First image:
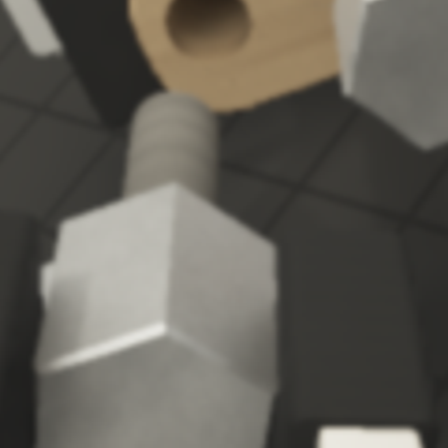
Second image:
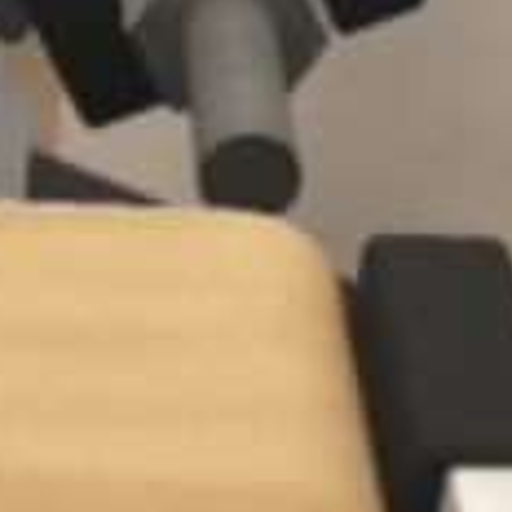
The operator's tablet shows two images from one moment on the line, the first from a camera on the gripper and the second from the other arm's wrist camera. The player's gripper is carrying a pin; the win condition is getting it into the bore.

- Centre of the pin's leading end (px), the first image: [176, 131]
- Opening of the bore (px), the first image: [208, 22]
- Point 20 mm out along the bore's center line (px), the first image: [204, 95]
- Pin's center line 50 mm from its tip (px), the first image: [153, 418]
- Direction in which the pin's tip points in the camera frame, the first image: [-0.08, -0.59, 0.80]
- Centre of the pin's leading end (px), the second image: [249, 180]
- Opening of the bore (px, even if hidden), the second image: [223, 321]
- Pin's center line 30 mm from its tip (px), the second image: [229, 34]
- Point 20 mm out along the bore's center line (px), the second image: [210, 190]
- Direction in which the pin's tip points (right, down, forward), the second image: [0.07, 0.58, -0.81]
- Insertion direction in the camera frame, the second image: [0.07, 0.58, -0.81]
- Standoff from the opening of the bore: 23.8 mm
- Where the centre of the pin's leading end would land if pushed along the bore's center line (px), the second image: [270, 334]
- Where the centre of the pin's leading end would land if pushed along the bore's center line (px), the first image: [183, 40]

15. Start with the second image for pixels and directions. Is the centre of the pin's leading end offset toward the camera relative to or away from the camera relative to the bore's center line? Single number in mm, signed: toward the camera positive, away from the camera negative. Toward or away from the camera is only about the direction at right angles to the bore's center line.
-1.7

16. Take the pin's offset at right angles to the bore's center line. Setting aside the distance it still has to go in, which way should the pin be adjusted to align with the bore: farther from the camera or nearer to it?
Nearer
